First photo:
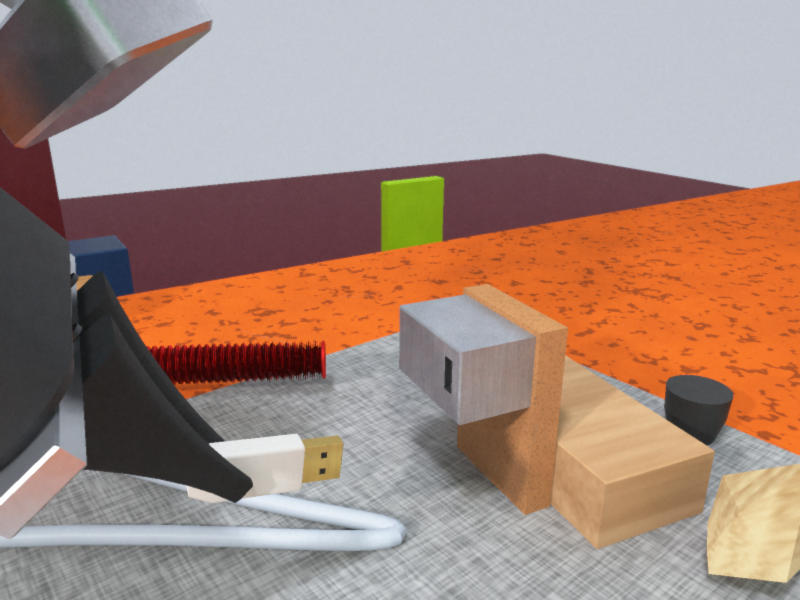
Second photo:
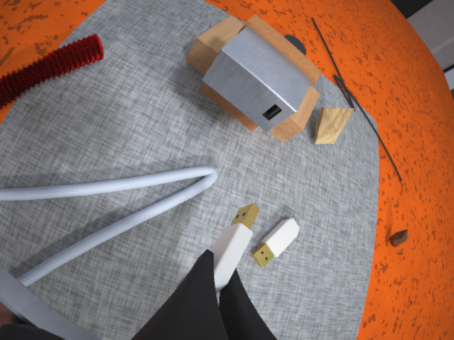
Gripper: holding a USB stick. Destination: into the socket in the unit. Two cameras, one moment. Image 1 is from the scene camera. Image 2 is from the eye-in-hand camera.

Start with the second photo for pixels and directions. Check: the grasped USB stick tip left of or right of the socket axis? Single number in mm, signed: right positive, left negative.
13.0
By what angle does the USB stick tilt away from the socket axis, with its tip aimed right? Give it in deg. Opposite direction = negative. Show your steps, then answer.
Tip at (249, 208)
30 mm back along its center line: (219, 264)
If it were straight, that would be at (217, 265)
The difference has a component of 0.4 px right
At about 2.41 px/mm, that's 0.4 / 2.41 = 0.2 mm
Its rear end leans asin(0.2 / 30) = 0° that way
Final answer: 0
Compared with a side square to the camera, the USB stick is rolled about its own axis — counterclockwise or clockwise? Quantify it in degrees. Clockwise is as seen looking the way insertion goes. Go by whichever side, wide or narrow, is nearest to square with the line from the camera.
24° clockwise
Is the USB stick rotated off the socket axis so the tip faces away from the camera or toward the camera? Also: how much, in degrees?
7° away
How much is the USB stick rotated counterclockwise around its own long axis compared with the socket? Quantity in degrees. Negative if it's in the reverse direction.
-1
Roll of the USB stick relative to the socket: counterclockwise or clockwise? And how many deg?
1° clockwise
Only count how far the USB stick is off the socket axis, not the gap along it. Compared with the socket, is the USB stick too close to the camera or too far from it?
Too far
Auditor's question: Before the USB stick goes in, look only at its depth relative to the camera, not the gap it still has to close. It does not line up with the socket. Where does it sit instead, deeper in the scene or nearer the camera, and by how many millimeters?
Deeper in the scene, 14.0 mm
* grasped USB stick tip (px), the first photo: (339, 456)
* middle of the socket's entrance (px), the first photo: (448, 375)
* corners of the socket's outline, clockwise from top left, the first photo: (445, 355), (452, 361), (451, 394), (444, 388)
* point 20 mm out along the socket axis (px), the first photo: (394, 386)
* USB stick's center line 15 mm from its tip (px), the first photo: (289, 463)
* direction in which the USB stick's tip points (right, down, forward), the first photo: [0.91, -0.02, 0.42]
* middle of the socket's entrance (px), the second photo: (271, 112)
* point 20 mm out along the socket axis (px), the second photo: (255, 139)
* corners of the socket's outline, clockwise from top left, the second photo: (261, 114), (275, 103), (282, 110), (268, 120)
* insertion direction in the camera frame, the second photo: [0.47, -0.75, 0.46]
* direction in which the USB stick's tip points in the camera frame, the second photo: [0.45, -0.69, 0.57]
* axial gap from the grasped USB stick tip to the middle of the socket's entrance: 45.7 mm
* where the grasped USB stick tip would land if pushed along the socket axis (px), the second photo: (285, 139)
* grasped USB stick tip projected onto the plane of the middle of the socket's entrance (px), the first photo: (473, 422)
